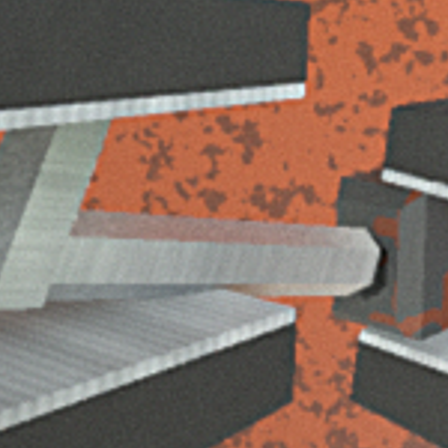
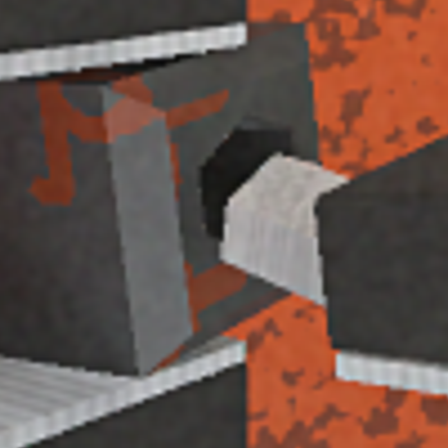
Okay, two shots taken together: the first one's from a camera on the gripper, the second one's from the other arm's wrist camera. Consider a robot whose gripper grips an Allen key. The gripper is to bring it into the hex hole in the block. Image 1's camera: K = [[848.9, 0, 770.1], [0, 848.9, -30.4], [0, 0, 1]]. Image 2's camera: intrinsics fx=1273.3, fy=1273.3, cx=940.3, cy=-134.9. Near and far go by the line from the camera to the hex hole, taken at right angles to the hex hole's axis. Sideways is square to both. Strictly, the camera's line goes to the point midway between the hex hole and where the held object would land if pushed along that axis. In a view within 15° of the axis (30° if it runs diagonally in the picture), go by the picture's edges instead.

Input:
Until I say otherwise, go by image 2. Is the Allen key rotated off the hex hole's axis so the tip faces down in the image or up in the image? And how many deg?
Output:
up, 15°

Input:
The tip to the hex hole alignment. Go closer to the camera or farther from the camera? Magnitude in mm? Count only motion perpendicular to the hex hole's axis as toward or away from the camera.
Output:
farther, 0.6 mm

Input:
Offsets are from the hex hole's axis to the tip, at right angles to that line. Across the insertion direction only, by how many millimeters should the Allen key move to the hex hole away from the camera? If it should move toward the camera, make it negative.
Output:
+0.6 mm

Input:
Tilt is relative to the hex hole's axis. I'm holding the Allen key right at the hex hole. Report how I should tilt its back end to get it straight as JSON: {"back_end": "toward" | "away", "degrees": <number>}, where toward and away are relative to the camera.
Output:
{"back_end": "toward", "degrees": 6}

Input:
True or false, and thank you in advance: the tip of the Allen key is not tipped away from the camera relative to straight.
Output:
True
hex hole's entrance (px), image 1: (364, 265)
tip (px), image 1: (359, 261)
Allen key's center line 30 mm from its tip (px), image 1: (87, 254)
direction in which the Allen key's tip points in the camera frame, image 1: [0.40, 0.32, 0.86]
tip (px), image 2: (263, 207)
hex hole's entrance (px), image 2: (253, 181)
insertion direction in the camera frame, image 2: [-0.95, 0.01, 0.31]
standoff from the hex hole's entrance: 1.8 mm
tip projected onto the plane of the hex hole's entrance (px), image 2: (240, 205)
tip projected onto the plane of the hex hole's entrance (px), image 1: (372, 257)

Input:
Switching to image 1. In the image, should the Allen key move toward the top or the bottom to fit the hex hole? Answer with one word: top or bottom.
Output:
bottom

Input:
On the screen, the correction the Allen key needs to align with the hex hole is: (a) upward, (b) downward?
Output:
(b) downward

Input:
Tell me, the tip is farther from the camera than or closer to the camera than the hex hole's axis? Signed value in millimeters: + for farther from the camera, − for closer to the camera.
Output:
-1.5
